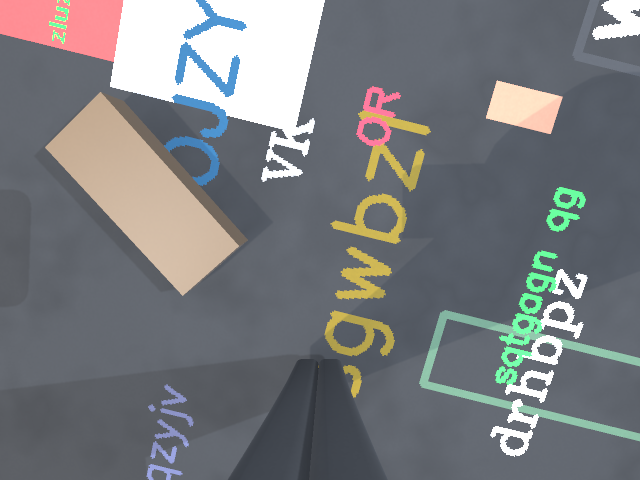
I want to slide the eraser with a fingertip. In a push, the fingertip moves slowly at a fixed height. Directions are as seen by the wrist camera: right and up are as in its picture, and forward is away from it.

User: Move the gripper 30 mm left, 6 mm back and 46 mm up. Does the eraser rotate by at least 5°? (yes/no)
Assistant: yes
